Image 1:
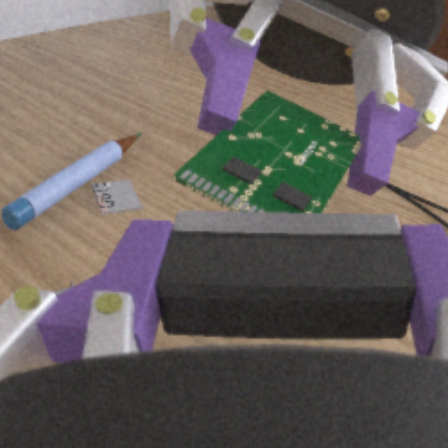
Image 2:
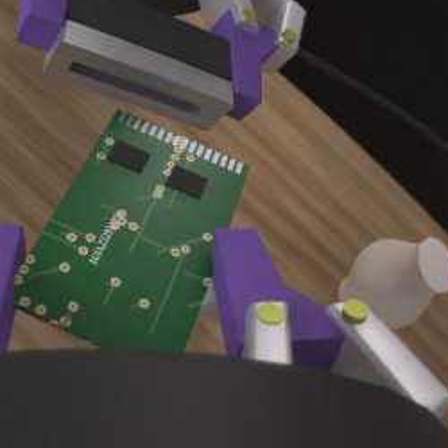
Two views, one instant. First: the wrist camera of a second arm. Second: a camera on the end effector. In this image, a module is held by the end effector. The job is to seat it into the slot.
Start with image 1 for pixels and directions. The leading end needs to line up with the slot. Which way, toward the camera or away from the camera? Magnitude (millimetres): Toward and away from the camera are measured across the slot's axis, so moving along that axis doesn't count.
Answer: 1.1 mm toward
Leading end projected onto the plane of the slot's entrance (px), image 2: (183, 105)
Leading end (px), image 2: (183, 138)
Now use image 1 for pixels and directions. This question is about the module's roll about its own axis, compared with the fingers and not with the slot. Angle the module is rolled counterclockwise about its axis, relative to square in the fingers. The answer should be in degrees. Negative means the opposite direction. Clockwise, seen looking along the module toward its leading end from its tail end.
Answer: -9
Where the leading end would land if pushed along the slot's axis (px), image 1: (230, 237)
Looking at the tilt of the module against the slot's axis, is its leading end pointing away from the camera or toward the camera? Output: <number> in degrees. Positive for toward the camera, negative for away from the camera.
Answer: -3
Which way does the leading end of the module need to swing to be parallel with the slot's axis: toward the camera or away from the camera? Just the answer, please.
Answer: Toward
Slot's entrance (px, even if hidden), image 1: (286, 238)
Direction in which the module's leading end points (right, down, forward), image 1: [-0.39, 0.47, -0.79]
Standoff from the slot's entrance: 9.8 mm
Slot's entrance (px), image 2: (140, 90)
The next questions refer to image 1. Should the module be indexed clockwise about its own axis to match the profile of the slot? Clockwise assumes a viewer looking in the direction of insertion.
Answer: Yes
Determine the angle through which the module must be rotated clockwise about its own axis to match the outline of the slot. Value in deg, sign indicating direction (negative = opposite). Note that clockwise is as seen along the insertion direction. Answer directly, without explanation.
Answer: 18
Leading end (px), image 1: (235, 211)
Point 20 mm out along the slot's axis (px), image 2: (136, 161)
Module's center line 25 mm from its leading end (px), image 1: (277, 160)
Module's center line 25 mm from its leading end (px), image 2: (145, 217)
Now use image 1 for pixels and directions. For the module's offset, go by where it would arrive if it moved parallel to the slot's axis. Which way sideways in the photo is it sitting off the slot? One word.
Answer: left
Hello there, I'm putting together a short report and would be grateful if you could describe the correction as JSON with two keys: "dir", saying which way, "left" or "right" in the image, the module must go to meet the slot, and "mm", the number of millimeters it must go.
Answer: {"dir": "right", "mm": 11.8}
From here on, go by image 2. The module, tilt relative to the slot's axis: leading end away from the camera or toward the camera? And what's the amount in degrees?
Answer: 11 deg away
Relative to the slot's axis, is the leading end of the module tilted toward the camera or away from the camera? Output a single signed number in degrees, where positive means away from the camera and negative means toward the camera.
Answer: 11
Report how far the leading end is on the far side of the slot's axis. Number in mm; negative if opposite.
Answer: 5.7
